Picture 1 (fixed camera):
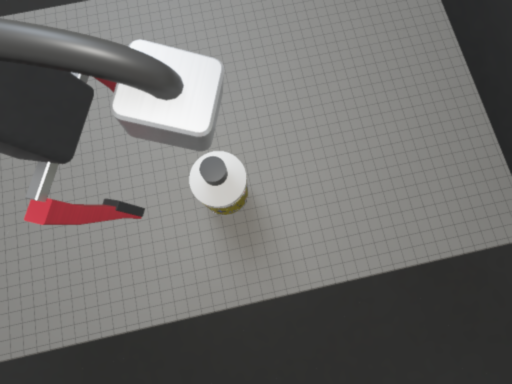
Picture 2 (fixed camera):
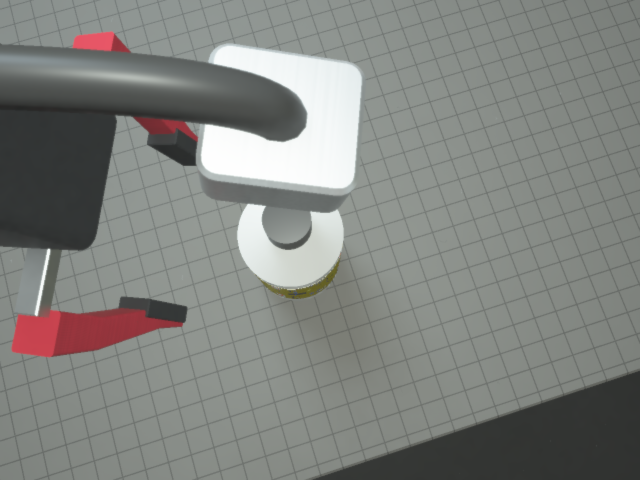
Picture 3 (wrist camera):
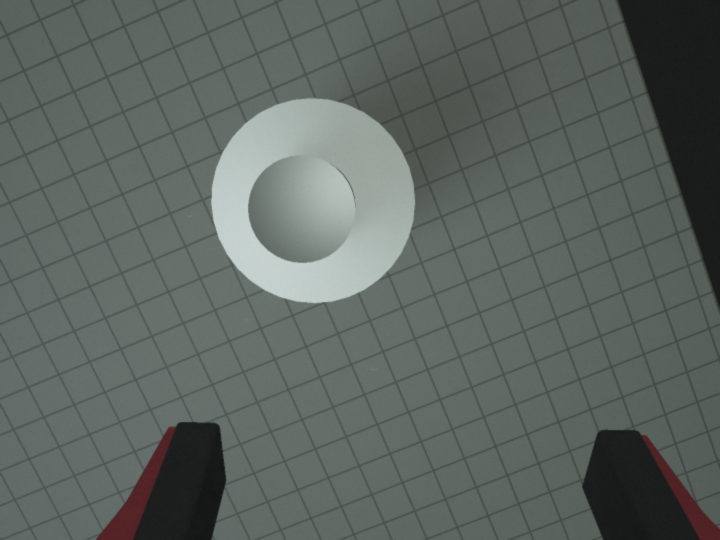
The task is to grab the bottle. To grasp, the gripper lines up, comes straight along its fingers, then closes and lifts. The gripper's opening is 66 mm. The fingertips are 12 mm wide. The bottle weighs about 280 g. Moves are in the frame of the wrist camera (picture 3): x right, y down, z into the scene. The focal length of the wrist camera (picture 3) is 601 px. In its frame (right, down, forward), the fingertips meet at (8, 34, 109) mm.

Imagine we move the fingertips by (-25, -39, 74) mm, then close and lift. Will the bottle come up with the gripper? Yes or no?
No
